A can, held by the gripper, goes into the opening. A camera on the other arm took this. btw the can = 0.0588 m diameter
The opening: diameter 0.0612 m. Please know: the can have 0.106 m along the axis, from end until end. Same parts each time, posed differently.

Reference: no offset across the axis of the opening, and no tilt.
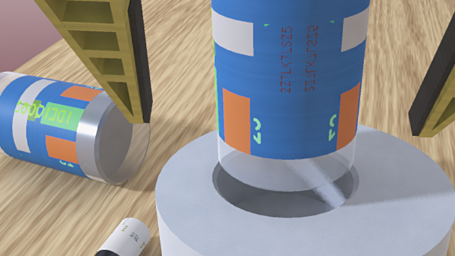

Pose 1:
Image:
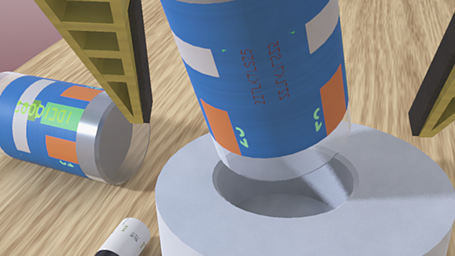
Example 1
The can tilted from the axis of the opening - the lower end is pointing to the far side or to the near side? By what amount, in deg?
Far side, 18 degrees
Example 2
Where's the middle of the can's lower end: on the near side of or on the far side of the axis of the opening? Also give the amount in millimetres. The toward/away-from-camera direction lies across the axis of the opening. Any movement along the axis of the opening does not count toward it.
Far side, 2.3 mm

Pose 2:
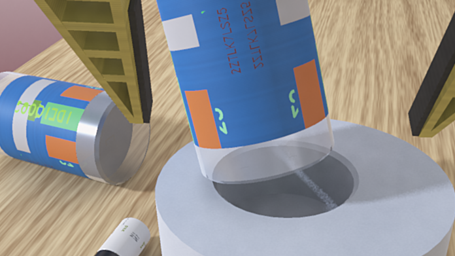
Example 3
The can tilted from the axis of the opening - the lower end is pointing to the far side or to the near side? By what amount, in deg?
Near side, 13 degrees
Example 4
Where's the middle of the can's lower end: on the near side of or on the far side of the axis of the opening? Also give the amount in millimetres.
Near side, 2.6 mm

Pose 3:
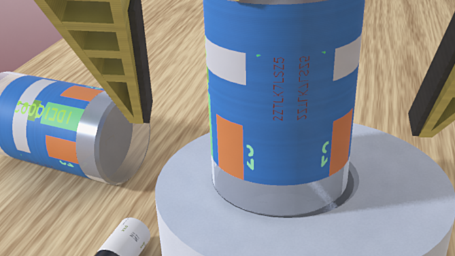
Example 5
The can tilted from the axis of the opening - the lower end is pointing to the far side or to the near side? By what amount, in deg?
0 degrees
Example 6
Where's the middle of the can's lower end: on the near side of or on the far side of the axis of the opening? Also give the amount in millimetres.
Near side, 4.2 mm

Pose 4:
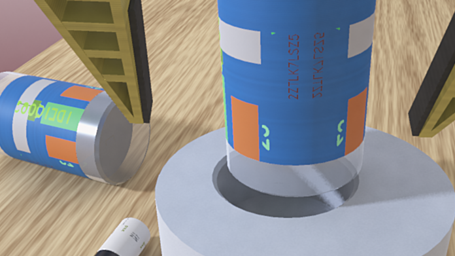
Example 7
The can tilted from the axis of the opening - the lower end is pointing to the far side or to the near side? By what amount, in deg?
0 degrees
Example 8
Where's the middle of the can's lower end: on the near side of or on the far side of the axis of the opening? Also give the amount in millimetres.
Far side, 1.0 mm

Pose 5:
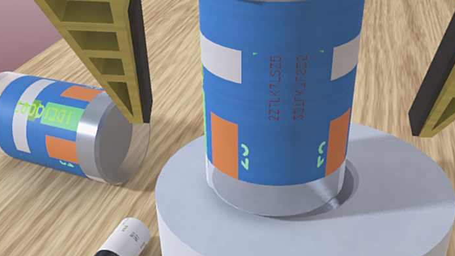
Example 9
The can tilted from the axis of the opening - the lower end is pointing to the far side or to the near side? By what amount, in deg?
Far side, 1 degree
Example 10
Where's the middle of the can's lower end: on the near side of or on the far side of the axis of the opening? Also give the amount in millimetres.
Near side, 7.6 mm
